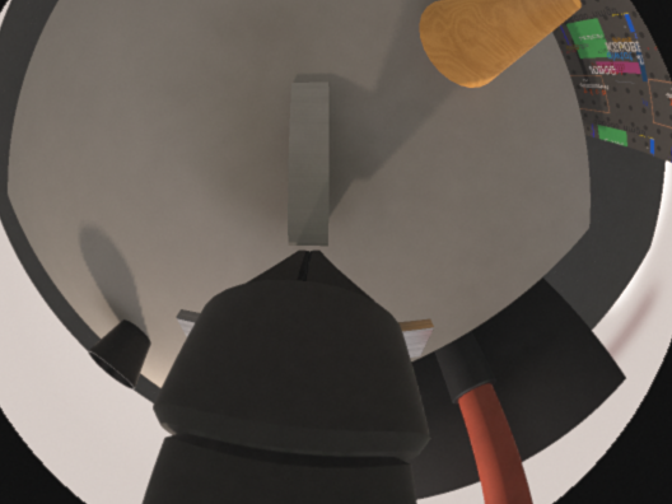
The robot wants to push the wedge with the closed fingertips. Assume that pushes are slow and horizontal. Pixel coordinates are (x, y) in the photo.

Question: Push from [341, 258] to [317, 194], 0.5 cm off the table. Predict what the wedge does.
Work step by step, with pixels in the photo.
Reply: In the photo, it goes mostly up.
The center of mass is at [309, 177].
The push's line passes through the center of mass.
Pushing up, through the center of mass, slides it with almost no turn.
Answer: It slides along with almost no turn.
